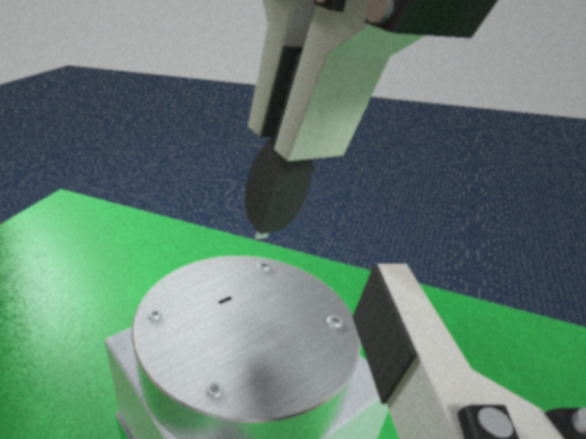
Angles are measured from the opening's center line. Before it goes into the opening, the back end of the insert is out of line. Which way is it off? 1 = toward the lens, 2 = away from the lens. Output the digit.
1

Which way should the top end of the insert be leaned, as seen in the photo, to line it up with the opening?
Left

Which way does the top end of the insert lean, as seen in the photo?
Right

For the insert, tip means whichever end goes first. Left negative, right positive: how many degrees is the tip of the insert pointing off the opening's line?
-10°

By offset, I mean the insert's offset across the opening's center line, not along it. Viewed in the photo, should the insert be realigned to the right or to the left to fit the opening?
Left

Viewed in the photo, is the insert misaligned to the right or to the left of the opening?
Right

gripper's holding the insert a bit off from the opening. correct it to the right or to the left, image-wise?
to the left
